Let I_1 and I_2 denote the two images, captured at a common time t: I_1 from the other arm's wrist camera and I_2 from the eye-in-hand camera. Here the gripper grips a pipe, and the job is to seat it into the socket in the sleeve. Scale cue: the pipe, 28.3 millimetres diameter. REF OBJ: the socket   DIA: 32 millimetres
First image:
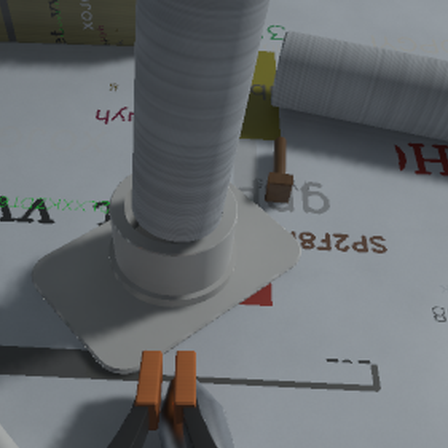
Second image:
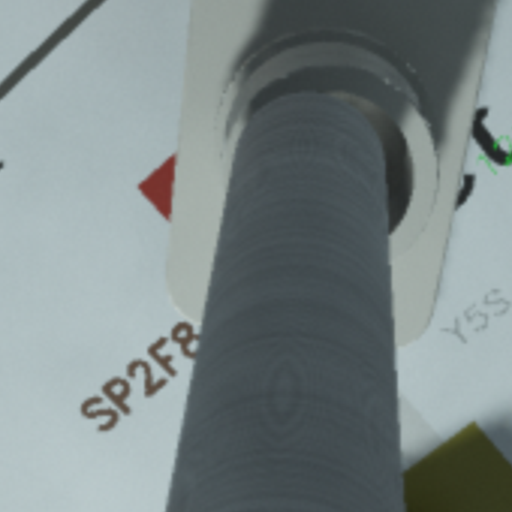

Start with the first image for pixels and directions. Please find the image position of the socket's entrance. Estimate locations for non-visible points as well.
[173, 206]

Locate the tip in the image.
[177, 207]

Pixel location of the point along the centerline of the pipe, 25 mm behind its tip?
[185, 136]

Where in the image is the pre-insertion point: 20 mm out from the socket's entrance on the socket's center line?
[174, 152]

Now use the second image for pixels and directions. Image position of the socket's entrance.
[330, 179]

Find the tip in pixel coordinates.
[309, 169]

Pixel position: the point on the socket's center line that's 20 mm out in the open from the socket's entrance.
[334, 212]

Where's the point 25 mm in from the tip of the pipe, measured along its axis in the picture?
[305, 220]

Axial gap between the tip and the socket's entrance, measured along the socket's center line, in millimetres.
4.0 mm

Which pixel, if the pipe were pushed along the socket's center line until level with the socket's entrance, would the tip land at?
[308, 163]

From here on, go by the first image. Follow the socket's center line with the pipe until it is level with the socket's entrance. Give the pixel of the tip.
[177, 217]

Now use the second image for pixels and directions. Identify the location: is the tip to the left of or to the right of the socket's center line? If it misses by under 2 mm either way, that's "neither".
left

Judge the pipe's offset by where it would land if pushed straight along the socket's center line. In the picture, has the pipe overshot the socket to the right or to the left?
It has overshot to the left.

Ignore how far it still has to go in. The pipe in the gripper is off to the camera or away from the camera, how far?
To the camera, 3.4 mm.

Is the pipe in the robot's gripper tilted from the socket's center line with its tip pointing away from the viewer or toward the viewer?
toward

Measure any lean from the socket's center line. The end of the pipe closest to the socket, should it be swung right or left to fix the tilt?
It should be swung left.

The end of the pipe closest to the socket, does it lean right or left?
It leans right.
